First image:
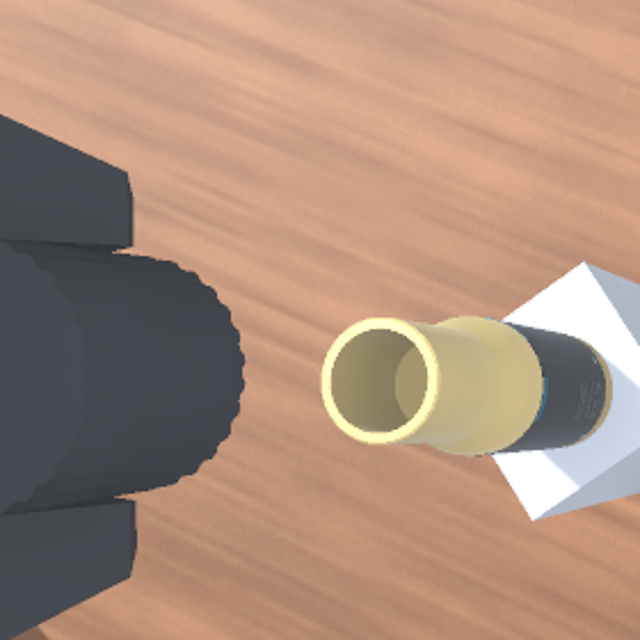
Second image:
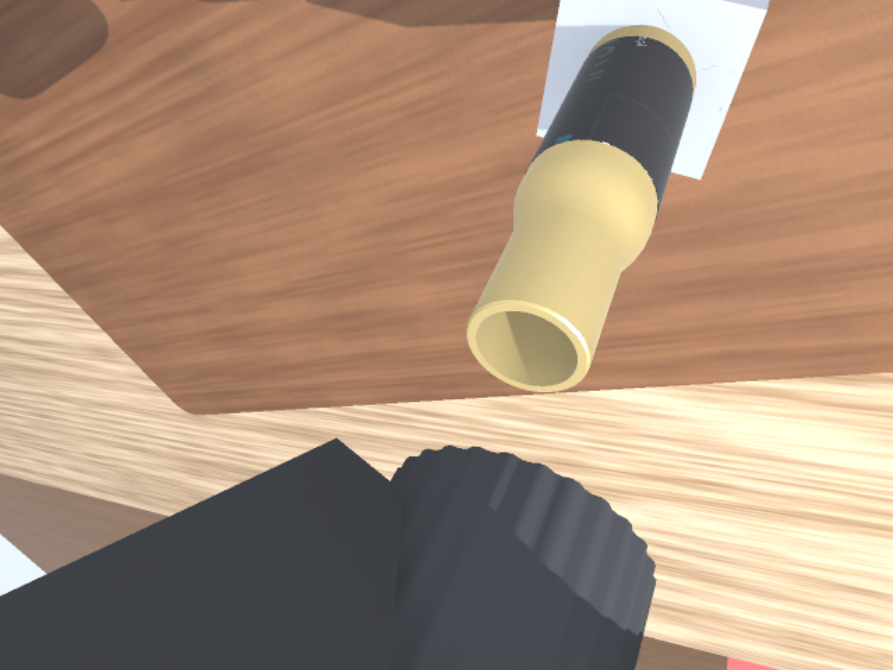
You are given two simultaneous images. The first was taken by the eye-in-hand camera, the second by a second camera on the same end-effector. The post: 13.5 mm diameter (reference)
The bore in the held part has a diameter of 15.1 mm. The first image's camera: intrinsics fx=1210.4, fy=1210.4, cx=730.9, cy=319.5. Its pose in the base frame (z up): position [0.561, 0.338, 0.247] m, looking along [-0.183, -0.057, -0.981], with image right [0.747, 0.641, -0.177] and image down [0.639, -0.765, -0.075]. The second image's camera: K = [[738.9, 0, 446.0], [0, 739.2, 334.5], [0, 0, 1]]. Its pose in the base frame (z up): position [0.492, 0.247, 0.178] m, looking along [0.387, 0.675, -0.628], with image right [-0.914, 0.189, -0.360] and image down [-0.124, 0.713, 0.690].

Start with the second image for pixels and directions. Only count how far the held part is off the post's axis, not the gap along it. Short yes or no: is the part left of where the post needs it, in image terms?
No
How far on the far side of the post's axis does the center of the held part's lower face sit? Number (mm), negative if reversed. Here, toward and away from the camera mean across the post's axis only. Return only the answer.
-8.7
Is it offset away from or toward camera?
Toward
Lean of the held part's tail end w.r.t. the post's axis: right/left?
Left
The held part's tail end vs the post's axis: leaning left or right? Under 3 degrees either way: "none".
none
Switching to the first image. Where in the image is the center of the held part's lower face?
(138, 373)
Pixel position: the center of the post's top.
(378, 380)
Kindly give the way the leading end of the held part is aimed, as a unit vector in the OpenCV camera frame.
[0.18, 0.03, 0.98]
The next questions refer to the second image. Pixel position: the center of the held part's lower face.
(516, 538)
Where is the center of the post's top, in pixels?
(525, 350)
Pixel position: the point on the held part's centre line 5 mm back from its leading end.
(492, 598)
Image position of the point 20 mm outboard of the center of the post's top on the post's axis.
(459, 510)
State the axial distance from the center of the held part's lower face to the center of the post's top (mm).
24.8 mm
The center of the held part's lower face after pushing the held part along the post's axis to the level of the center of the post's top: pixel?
(594, 312)
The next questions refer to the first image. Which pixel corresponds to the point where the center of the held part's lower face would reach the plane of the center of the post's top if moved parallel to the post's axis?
(291, 380)
